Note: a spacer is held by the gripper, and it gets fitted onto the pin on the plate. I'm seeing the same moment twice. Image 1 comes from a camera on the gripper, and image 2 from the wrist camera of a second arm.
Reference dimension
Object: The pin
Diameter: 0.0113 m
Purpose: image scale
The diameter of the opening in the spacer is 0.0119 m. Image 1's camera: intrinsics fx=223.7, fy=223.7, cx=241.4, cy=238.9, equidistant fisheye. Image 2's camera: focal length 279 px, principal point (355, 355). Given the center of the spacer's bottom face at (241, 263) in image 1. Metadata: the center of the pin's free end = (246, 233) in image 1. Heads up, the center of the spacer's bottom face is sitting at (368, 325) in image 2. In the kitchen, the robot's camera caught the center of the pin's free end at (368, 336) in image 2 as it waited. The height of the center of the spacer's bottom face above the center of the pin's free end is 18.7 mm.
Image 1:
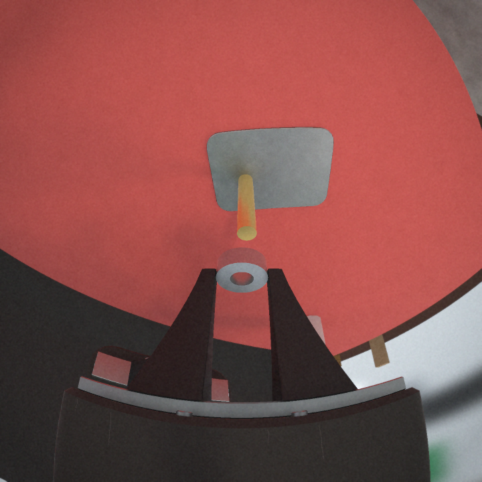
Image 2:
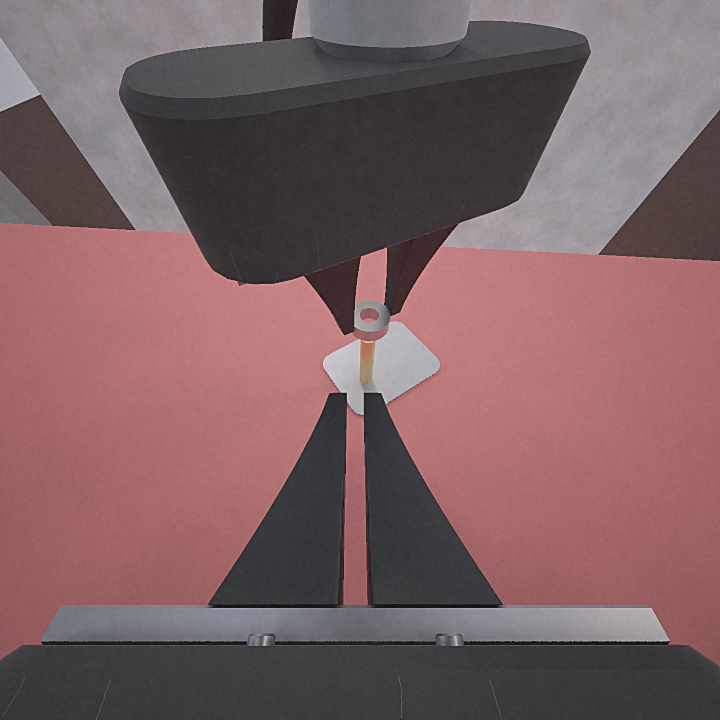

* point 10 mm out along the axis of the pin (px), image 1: (247, 246)
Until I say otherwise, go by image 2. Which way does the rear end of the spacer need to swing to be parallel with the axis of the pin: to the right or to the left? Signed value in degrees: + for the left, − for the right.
0
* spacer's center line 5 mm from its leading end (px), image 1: (241, 271)
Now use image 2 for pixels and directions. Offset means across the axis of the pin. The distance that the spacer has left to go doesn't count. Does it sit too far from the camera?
No.
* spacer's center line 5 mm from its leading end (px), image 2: (369, 320)
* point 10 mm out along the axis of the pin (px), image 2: (368, 327)
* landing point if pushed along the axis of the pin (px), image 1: (241, 239)
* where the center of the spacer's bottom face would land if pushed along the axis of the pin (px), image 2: (367, 342)
